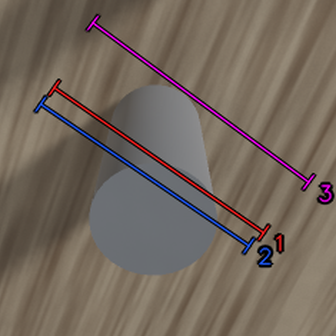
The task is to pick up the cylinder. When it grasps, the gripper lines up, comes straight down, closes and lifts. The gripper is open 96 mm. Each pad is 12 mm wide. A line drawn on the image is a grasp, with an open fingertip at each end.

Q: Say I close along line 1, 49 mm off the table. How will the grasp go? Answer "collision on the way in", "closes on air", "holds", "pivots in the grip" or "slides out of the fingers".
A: holds
